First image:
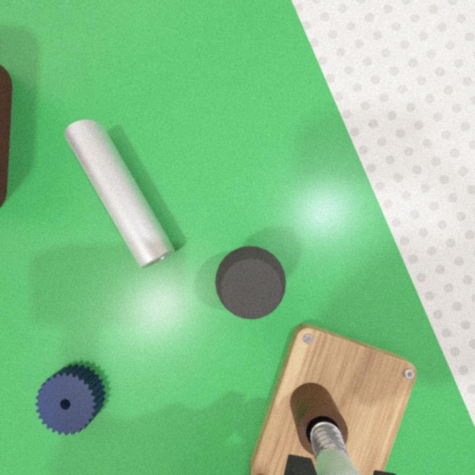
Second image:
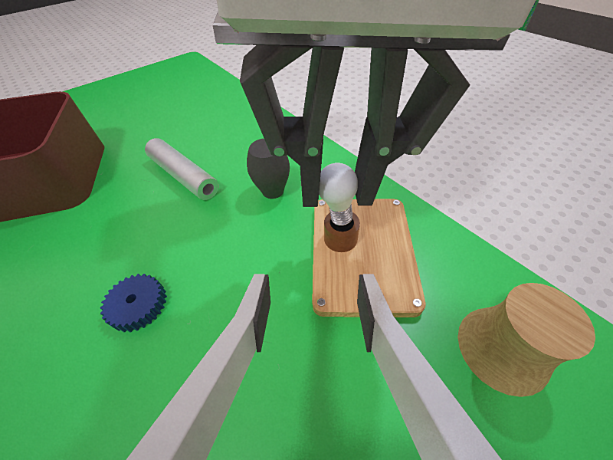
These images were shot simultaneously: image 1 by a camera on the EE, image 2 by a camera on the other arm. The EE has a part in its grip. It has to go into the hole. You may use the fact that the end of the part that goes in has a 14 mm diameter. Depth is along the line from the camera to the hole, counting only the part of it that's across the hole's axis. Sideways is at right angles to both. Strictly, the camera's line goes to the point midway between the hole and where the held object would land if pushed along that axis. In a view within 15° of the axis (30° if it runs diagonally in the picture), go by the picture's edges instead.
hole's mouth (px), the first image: (322, 432)
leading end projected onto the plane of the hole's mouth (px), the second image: (341, 221)

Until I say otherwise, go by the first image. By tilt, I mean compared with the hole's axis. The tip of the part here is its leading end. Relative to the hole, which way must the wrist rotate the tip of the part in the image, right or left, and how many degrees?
Left, 6 degrees

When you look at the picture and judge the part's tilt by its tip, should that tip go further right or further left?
The tip should go further left.

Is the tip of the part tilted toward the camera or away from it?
away
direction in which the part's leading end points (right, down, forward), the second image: [0.17, 0.61, 0.78]
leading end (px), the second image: (342, 217)
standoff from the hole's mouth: 3.3 mm
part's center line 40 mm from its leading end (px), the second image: (334, 169)

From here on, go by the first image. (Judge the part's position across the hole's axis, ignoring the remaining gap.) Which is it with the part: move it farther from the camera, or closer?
Move it farther from the camera, 0.9 mm.
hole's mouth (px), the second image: (341, 222)

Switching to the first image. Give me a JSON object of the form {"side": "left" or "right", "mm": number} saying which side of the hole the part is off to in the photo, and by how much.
{"side": "right", "mm": 0.7}

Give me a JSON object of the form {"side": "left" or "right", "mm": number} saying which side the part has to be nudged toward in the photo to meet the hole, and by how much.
{"side": "left", "mm": 0.7}
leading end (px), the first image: (326, 436)
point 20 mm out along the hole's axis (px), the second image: (343, 200)
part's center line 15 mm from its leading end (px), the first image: (335, 470)
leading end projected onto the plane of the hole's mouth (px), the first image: (323, 430)

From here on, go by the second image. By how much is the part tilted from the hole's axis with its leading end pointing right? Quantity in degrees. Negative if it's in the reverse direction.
8

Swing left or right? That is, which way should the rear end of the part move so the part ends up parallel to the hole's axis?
right
